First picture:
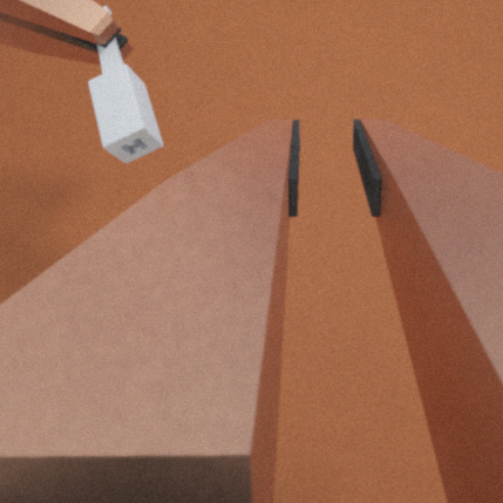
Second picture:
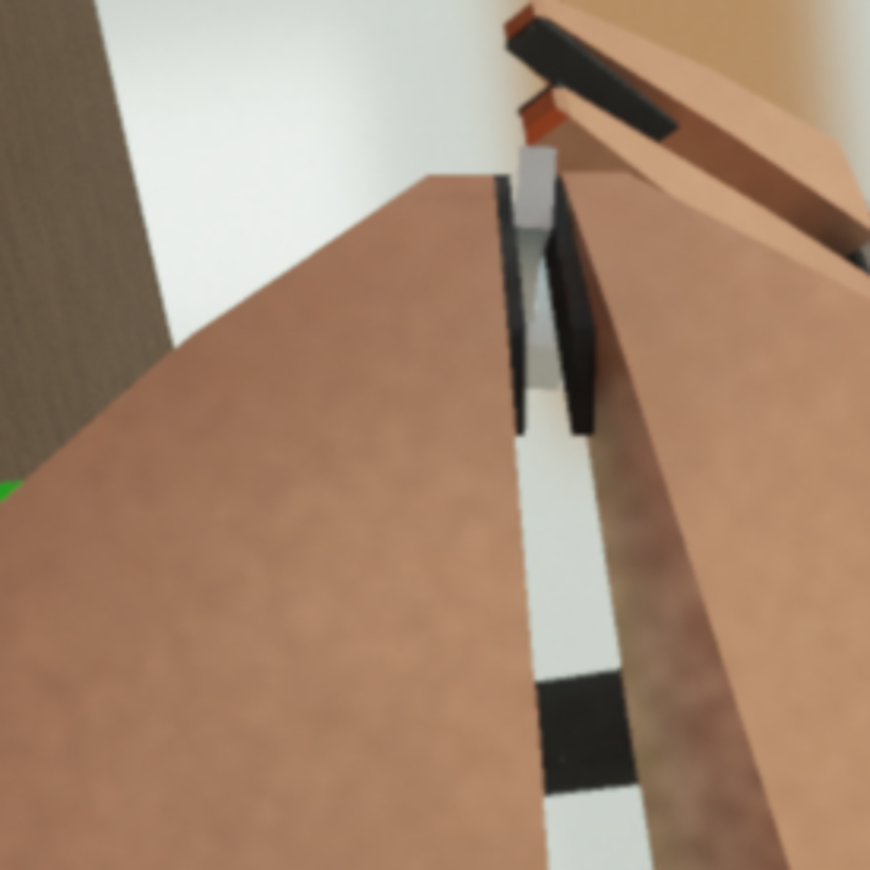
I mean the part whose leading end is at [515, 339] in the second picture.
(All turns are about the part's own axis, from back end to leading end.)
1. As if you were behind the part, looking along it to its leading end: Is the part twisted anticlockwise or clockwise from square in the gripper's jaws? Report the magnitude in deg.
5° clockwise

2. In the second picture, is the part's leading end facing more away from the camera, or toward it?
Away
